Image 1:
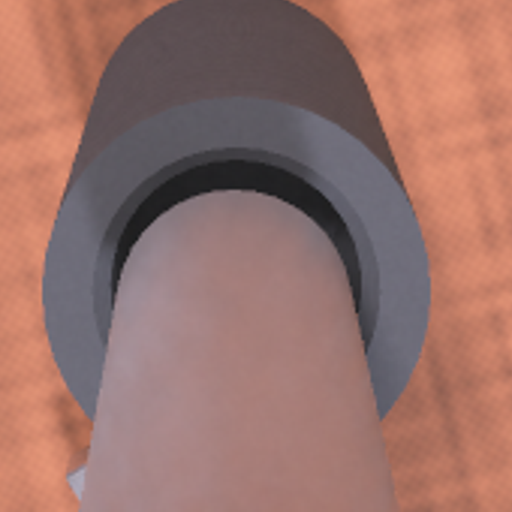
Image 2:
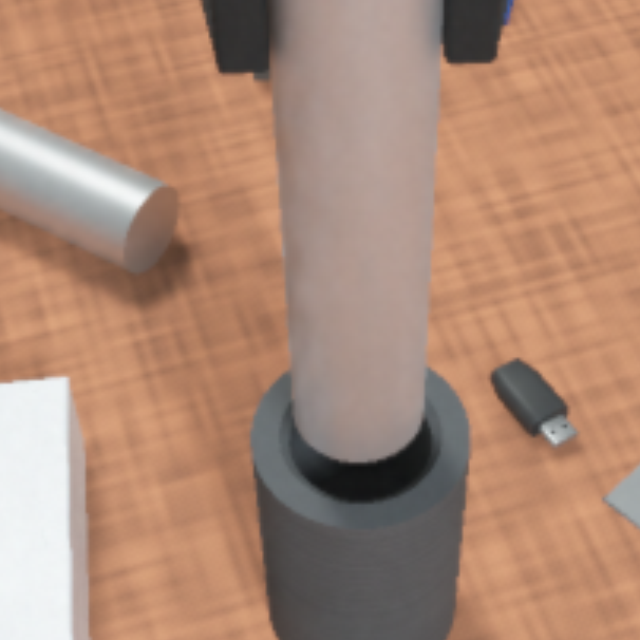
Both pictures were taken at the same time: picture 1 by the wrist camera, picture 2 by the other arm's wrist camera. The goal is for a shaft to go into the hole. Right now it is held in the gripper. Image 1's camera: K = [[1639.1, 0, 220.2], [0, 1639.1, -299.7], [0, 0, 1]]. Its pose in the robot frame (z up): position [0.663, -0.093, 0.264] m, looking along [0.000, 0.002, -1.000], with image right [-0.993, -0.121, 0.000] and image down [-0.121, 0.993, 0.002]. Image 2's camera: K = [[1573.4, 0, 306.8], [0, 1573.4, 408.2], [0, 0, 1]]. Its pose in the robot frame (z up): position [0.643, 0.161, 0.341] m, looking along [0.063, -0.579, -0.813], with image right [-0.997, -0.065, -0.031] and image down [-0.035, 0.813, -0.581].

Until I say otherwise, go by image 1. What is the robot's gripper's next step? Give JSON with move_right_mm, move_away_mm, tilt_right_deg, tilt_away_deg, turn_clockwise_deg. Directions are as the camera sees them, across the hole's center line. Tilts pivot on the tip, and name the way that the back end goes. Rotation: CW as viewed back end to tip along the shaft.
{"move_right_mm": 0.3, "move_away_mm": 1.1, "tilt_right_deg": 0, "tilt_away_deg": 0, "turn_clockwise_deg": 0}
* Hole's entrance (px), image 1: (236, 291)
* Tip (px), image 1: (234, 307)
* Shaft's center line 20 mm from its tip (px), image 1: (235, 381)
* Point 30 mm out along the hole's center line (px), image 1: (239, 400)
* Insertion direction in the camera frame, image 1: [0.00, 0.00, 1.00]
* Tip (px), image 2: (358, 408)
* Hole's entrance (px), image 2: (360, 434)
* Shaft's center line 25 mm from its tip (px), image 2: (357, 331)
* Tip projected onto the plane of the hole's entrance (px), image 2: (358, 430)
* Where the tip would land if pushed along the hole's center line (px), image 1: (233, 282)
